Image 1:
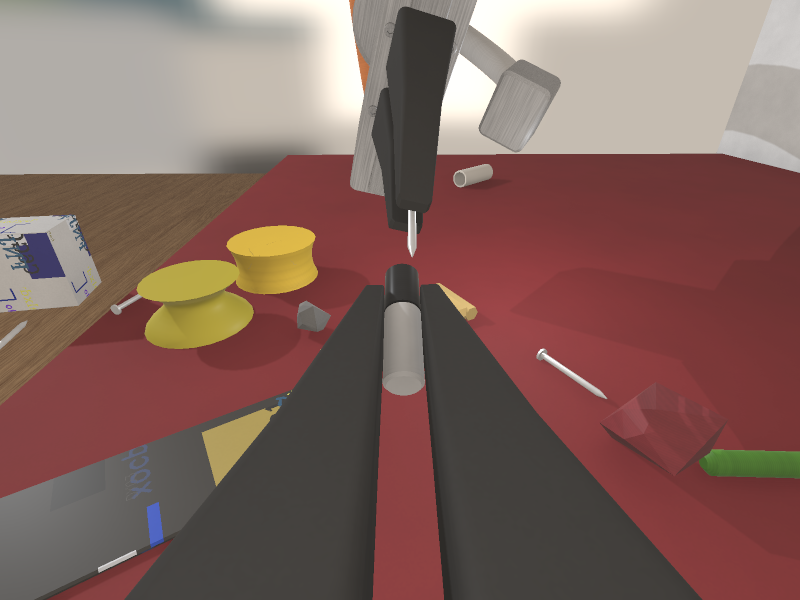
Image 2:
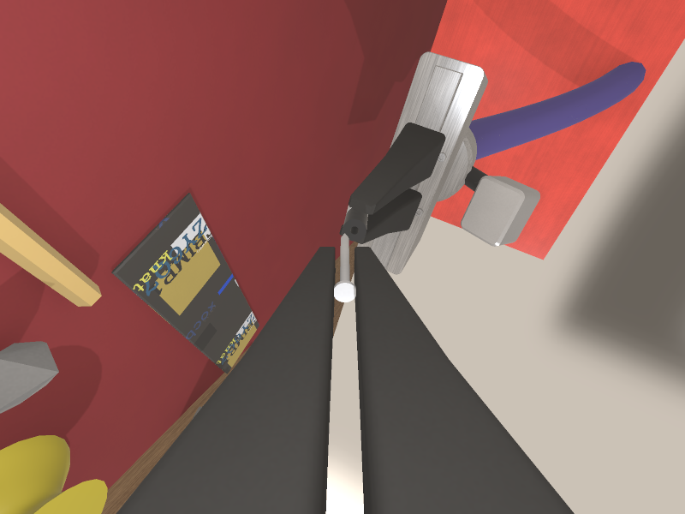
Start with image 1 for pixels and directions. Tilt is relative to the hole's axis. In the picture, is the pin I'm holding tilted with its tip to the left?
Yes
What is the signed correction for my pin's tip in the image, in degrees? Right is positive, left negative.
2°
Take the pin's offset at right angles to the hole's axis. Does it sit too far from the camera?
Yes.
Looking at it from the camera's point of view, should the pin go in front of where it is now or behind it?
front
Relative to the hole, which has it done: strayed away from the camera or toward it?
away
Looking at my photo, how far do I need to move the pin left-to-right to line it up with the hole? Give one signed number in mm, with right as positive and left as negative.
-2.8 mm
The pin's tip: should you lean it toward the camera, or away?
toward
